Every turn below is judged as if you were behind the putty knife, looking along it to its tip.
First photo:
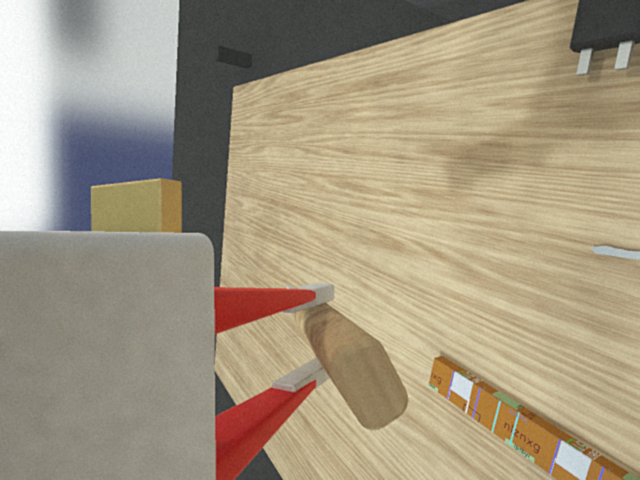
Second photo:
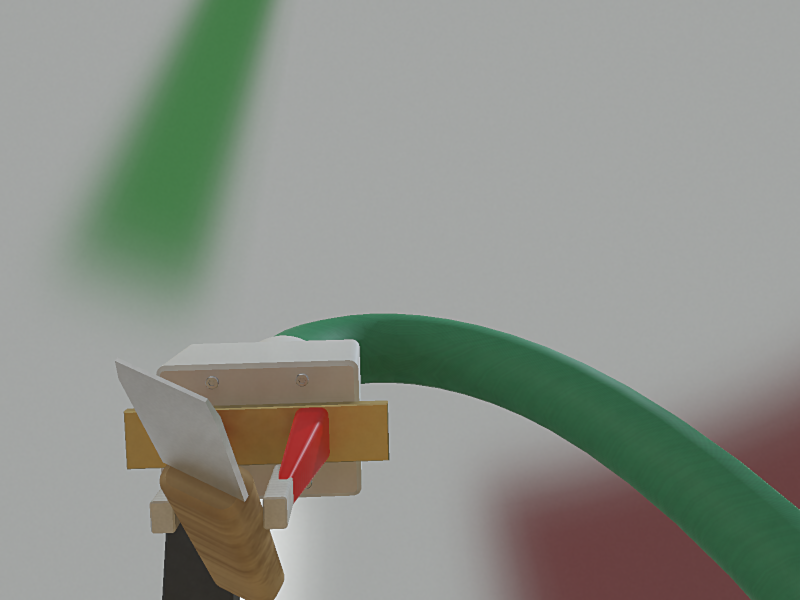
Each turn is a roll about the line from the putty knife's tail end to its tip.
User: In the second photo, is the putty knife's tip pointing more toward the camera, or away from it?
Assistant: toward
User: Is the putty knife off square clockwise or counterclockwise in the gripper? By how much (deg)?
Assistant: counterclockwise, 28°
